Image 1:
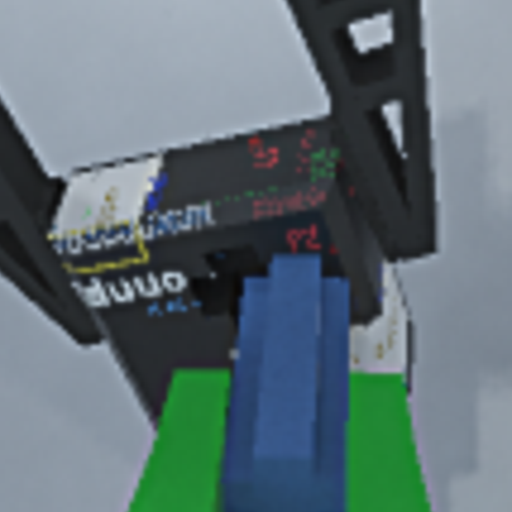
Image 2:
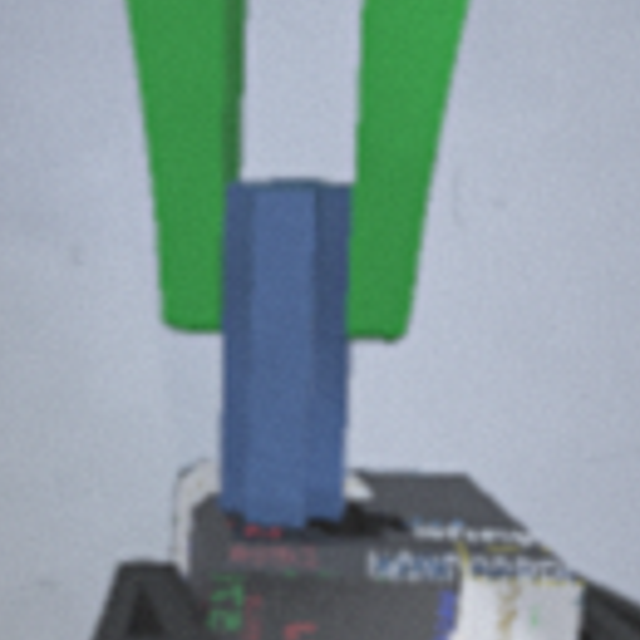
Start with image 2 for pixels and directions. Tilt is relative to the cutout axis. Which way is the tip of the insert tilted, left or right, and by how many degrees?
Right, 3 degrees
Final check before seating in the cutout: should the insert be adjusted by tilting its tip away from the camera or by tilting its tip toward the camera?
It should be adjusted by tilting its tip 3° toward the camera.
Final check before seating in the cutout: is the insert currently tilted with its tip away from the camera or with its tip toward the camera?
It is tilted with its tip 3° away from the camera.
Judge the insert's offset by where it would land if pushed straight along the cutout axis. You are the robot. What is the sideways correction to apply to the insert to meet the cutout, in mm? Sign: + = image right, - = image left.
+6 mm
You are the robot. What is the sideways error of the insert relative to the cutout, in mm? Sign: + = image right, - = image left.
-6 mm
